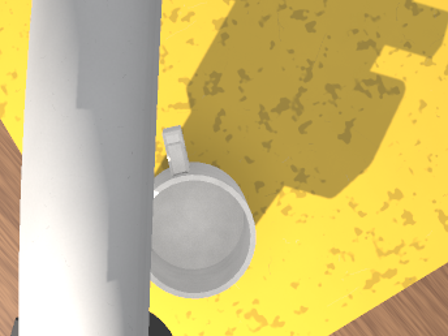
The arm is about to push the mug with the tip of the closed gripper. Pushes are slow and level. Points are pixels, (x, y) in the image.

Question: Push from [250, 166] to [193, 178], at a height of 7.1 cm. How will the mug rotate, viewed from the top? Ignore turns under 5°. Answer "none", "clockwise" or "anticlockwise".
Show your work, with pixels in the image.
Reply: In the image, it goes mostly left.
The center of mass is at [191, 216]. Projected to the push's height, it's at [192, 224].
The push's line passes above the center of mass.
Pushing left, above the center of mass, turns it counterclockwise.
Answer: anticlockwise
